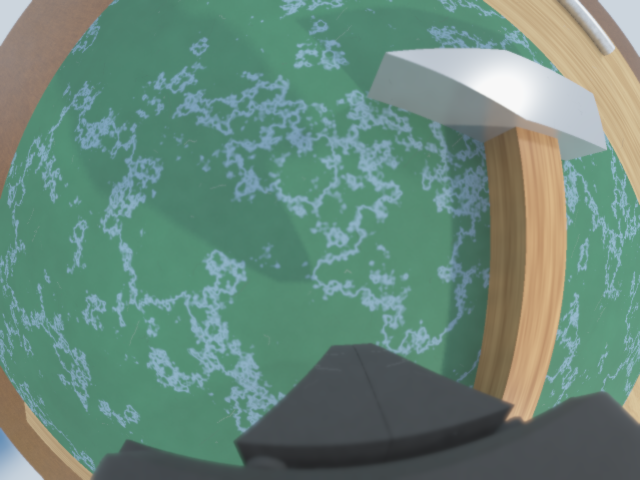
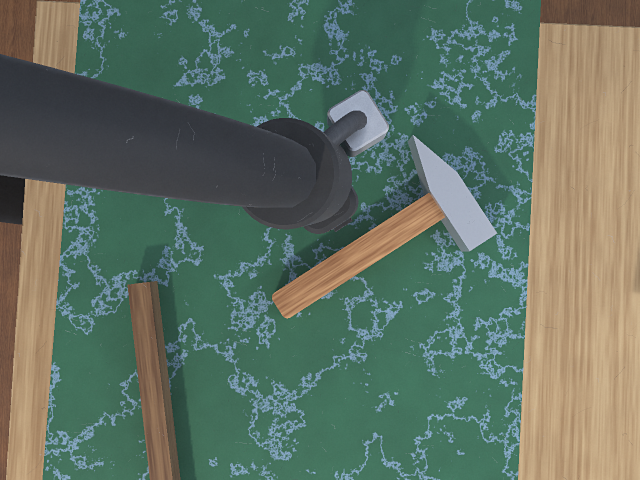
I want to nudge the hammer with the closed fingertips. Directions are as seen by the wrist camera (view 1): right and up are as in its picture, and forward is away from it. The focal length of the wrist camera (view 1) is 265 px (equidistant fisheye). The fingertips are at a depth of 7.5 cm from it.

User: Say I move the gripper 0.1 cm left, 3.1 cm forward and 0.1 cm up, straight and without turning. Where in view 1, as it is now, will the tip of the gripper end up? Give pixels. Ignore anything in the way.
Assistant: [340, 319]

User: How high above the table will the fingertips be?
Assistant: -1.4 cm

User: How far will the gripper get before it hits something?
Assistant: About 1.8 cm
